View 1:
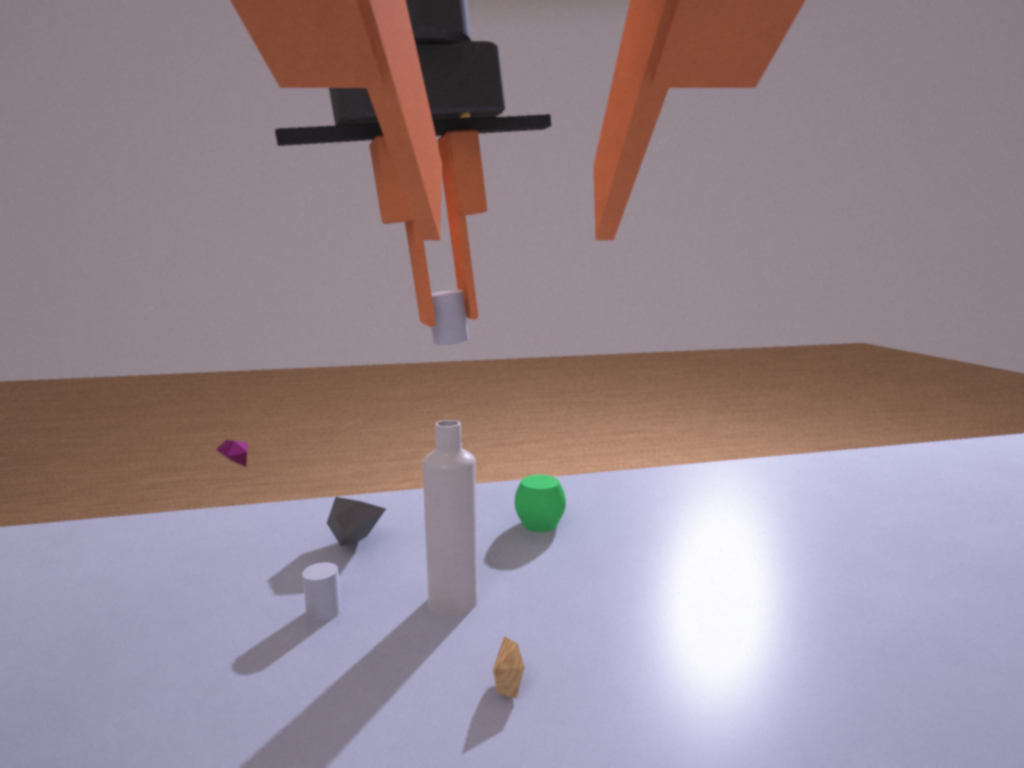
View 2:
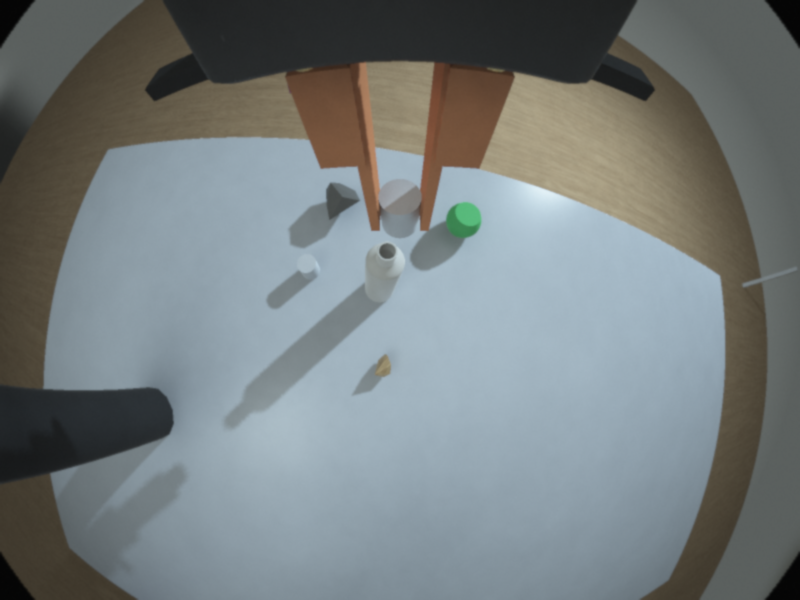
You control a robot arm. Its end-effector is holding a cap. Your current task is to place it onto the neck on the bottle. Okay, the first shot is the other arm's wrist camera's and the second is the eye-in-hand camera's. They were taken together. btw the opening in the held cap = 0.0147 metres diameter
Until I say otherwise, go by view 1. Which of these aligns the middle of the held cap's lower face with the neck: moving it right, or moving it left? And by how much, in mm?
3.0 mm left
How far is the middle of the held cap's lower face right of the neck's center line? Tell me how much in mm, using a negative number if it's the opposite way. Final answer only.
3.0
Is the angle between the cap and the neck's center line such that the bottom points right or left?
right
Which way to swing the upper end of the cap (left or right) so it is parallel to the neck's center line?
right
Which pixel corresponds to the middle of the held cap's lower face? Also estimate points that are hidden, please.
[451, 341]
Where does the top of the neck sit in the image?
[447, 423]
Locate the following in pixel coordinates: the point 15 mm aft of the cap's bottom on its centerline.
[447, 313]
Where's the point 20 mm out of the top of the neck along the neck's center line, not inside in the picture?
[446, 386]
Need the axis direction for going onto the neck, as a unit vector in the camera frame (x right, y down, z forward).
[0.00, 0.98, 0.22]
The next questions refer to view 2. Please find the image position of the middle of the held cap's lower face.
[399, 221]
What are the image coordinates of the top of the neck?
[387, 251]
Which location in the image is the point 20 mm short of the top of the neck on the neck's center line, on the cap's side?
[389, 239]
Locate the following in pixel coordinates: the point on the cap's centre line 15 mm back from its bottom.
[399, 207]
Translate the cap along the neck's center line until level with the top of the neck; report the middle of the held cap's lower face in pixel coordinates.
[392, 251]
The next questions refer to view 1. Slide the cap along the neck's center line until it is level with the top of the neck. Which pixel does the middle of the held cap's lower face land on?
[453, 422]
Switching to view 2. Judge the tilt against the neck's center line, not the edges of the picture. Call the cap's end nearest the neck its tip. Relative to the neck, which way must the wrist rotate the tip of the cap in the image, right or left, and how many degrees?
Left, 7 degrees
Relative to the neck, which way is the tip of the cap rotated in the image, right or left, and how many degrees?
Right, 7 degrees
